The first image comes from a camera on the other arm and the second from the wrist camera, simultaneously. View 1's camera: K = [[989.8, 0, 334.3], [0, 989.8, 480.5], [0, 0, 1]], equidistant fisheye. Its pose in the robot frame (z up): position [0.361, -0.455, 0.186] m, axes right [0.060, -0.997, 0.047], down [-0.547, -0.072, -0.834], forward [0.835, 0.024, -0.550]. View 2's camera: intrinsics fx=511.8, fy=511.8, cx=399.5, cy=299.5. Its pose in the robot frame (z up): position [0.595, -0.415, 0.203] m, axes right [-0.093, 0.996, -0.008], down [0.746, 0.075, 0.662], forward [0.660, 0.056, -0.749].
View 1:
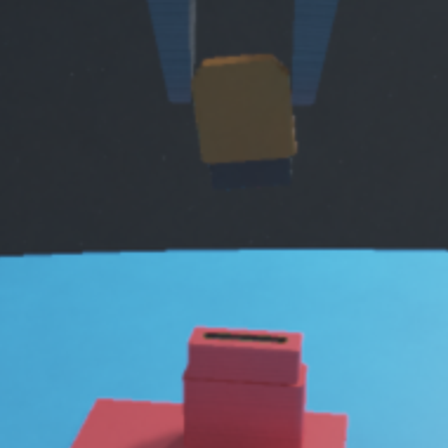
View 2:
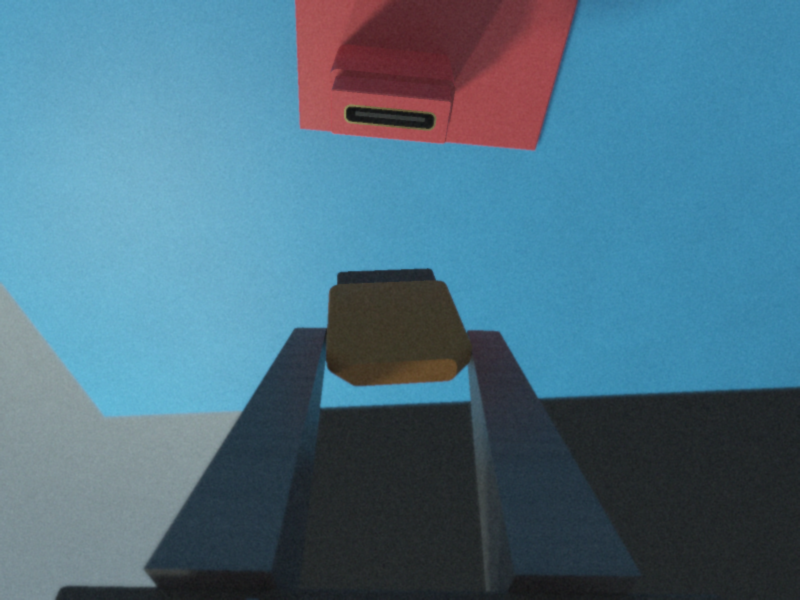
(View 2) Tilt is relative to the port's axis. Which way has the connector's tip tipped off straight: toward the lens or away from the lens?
Away from the lens, by 14.2°.

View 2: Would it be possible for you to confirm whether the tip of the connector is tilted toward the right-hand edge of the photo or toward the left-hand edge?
It is tilted toward the left-hand edge.

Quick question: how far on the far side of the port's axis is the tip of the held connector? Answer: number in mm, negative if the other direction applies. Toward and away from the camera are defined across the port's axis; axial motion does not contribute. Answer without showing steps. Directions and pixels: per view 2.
27.9

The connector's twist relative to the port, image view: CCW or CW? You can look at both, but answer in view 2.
CCW

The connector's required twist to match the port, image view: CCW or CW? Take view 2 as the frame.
CW
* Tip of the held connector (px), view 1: [252, 184]
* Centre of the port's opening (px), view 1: [245, 337]
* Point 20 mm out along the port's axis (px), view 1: [245, 282]
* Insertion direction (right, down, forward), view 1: [-0.05, 0.83, 0.55]
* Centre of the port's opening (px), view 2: [390, 117]
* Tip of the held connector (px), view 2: [385, 276]
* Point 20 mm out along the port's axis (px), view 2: [388, 145]
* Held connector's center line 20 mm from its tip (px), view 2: [391, 309]
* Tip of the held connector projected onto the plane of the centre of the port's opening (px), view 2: [389, 195]
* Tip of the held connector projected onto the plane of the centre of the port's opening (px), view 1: [251, 305]

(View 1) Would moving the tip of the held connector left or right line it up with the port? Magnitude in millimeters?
1.9 mm left

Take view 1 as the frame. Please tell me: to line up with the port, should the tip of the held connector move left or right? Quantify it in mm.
1.9 mm left

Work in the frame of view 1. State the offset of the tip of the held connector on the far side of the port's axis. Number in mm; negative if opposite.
27.9
